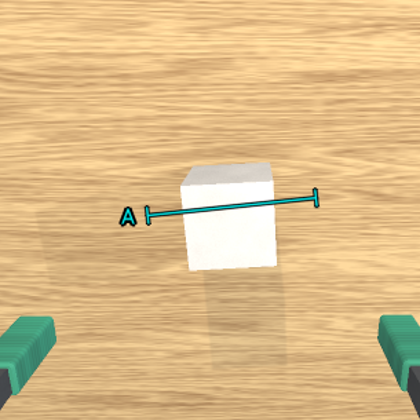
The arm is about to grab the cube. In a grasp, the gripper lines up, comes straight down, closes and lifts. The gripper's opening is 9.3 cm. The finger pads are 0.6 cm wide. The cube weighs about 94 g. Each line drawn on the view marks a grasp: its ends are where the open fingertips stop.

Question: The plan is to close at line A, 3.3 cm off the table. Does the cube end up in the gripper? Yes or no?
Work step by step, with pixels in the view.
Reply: Open fingertips: (147, 215) and (315, 197)
Way in: clear.
The fingers overlap it by 1.4 cm from their tips.
Width at the pads: 4.7 cm
Once gripped, the pads press on it head-on.
Weight: about 94 g
Center of mass: (232, 212), 0.7 cm horizontally from the middle of where it's gripped
The pads can hold that.
Answer: Yes
